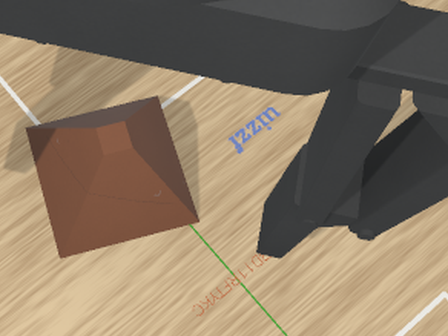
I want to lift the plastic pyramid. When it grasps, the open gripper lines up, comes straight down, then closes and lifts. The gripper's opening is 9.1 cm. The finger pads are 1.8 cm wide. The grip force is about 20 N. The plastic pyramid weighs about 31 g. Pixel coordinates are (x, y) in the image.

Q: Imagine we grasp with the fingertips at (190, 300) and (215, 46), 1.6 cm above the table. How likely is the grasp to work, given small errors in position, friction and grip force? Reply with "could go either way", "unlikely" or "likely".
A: unlikely
